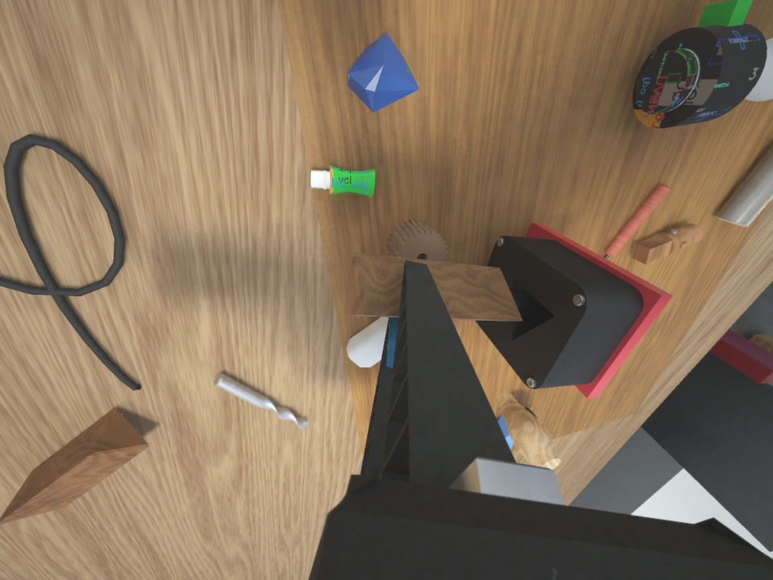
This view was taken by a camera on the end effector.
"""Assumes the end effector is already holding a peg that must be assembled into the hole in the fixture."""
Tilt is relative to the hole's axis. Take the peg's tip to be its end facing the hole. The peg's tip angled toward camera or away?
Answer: away
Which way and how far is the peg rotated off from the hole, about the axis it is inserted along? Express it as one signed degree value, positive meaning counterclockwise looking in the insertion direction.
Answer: -23.2°
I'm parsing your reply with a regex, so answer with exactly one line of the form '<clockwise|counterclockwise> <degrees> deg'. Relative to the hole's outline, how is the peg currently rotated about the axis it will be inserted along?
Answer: clockwise 23.2 deg
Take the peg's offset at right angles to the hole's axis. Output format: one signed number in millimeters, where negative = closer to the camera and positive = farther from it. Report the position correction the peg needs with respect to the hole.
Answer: -8.6
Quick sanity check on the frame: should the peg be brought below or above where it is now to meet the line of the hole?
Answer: Below
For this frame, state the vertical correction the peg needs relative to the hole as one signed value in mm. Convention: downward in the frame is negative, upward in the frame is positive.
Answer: -5.4 mm
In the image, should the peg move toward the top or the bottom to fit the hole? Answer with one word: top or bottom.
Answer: bottom
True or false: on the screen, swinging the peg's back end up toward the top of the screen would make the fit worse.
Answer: True
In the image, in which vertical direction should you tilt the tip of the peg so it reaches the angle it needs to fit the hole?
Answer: Up
